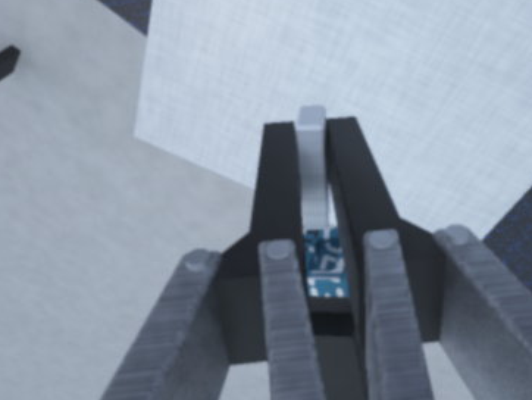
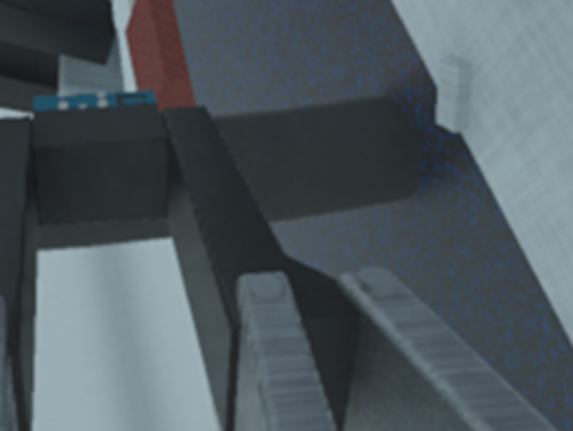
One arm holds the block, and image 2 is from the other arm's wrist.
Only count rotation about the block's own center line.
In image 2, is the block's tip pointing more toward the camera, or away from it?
Toward
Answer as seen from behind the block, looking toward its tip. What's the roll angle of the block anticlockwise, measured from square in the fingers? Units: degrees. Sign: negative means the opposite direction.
-7.7
